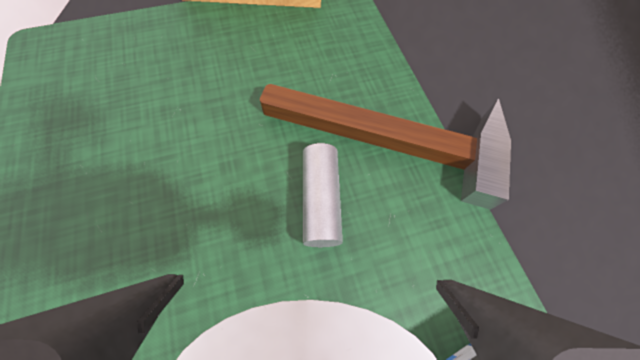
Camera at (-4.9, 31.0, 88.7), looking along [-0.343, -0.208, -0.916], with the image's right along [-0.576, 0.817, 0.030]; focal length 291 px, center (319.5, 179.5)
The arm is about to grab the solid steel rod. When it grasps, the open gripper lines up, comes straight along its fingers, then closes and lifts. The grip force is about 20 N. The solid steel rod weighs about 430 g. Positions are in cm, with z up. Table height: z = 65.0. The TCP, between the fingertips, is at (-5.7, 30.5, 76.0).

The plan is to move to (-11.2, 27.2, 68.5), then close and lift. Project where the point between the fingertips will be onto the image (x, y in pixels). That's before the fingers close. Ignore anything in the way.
(318, 198)

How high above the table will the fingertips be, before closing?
3.5 cm

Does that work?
No
